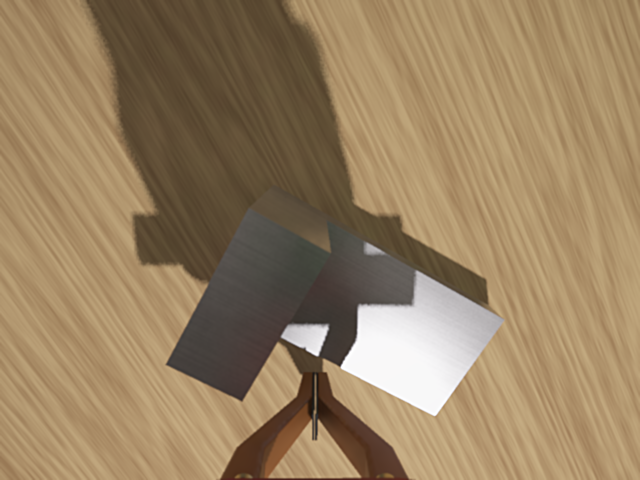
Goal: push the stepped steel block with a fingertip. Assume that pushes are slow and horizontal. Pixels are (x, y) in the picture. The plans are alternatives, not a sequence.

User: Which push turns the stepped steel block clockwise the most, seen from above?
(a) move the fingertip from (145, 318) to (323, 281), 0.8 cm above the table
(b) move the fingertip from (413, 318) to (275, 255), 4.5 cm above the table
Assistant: (a)

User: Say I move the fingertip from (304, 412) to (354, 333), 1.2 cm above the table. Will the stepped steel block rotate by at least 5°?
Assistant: Yes.

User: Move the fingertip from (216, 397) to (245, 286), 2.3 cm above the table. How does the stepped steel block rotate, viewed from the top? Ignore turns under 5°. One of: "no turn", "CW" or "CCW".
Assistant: CW

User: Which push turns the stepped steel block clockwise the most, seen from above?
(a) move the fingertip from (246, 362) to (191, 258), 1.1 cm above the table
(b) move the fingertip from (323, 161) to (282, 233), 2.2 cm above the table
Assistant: (a)

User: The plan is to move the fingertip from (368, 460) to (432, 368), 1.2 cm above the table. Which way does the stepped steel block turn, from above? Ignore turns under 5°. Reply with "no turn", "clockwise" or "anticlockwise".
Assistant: anticlockwise

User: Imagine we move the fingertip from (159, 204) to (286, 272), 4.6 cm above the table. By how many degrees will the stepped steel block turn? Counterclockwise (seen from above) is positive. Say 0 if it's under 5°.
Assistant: -11

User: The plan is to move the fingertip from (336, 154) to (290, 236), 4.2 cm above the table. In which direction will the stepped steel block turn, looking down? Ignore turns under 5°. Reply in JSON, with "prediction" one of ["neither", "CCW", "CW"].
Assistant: {"prediction": "CCW"}

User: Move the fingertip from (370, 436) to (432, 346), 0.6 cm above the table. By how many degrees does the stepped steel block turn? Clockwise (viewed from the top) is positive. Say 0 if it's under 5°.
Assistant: -23
